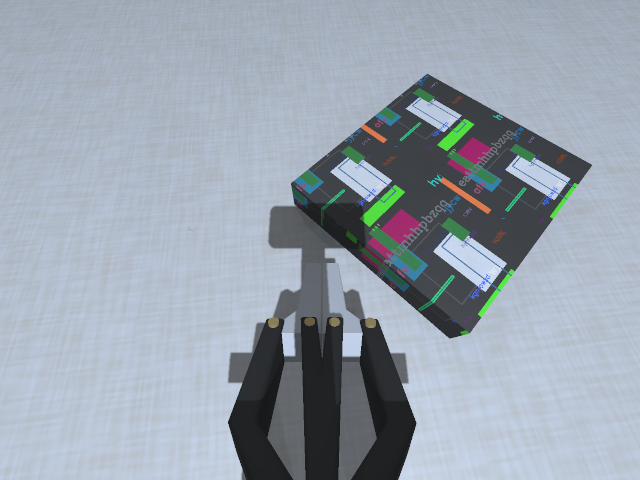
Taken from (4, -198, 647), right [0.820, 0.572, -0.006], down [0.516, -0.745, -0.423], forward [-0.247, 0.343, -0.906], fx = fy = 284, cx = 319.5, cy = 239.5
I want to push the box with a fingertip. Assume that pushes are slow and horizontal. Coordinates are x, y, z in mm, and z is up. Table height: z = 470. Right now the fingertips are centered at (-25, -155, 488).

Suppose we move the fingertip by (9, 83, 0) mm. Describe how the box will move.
It slides, and turns clockwise by about 10° (seen from above).

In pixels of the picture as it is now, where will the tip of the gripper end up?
(402, 186)

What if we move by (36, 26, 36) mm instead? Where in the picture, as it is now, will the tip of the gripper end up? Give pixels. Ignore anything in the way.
(417, 250)

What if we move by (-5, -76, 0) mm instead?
(227, 391)

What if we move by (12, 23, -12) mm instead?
(358, 262)

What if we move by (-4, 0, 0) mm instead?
(316, 271)

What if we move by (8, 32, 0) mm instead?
(361, 241)

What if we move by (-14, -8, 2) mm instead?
(294, 271)
